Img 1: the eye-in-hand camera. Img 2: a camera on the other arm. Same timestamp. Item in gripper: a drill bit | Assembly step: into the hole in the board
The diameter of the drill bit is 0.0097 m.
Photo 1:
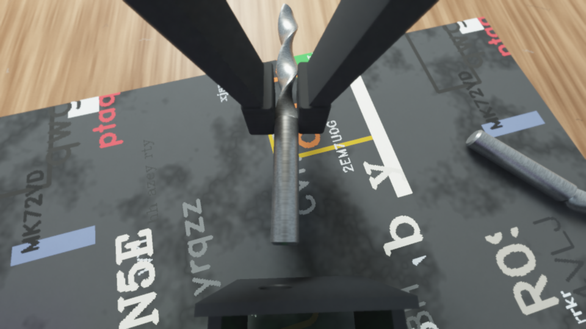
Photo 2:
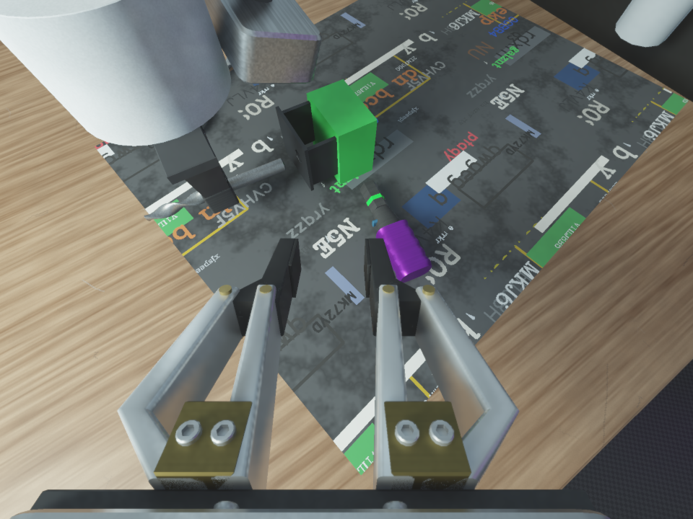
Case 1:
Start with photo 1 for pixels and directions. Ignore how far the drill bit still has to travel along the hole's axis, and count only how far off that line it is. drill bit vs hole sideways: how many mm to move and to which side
2.9 mm, left
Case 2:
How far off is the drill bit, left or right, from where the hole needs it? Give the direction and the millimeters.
2.9 mm right
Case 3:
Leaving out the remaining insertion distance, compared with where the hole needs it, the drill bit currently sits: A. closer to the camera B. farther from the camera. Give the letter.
B
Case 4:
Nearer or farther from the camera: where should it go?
nearer
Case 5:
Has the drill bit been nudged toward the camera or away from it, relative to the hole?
Away from it
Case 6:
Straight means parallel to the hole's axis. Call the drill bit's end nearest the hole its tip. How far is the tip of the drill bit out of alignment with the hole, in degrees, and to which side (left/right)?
2 degrees, left
